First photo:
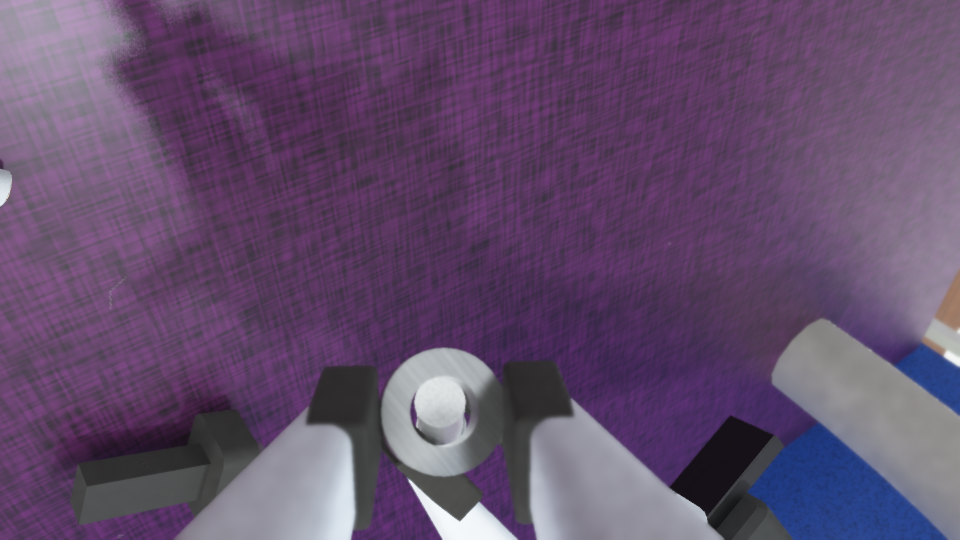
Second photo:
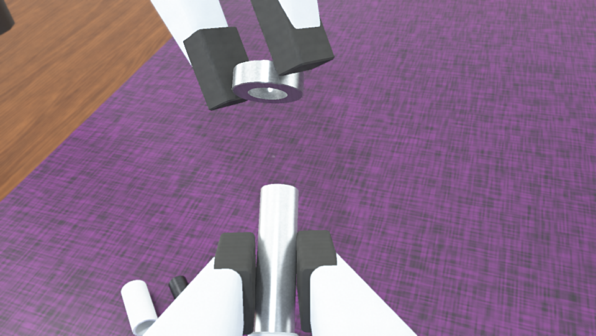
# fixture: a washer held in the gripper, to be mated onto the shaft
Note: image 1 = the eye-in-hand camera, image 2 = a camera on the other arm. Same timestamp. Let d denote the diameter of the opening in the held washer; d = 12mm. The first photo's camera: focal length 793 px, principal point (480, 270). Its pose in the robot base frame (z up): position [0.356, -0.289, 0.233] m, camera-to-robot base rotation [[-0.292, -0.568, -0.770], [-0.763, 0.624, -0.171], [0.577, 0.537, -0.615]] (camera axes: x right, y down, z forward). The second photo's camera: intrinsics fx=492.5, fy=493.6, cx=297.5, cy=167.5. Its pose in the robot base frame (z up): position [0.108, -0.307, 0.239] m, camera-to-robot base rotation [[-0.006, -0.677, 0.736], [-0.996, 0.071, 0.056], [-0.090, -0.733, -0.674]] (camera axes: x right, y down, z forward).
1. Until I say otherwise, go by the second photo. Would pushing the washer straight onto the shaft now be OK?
Not yet. Swing the washer's rear end 14° farther from the camera, pivoting on its leading end. Move the washer 5.0 mm right and 4.4 mm farther from the camera. Then guide it straight on.
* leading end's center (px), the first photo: (438, 411)
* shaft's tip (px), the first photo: (440, 401)
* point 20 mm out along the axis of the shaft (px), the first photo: (439, 384)
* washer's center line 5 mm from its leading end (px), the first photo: (443, 411)
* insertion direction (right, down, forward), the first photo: [-0.04, 0.33, 0.94]
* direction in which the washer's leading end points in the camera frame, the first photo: [-0.22, 0.18, 0.96]
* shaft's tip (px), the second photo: (279, 190)
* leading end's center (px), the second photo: (267, 93)
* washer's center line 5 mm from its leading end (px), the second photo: (268, 78)
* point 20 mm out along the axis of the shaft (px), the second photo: (282, 128)
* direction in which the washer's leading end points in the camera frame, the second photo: [-0.05, 0.99, -0.14]
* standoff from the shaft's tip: 29.3 mm
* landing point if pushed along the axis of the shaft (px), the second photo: (262, 184)
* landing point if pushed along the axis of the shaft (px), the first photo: (439, 432)

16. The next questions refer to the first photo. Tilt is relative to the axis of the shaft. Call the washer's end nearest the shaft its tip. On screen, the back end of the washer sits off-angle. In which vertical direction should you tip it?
Up
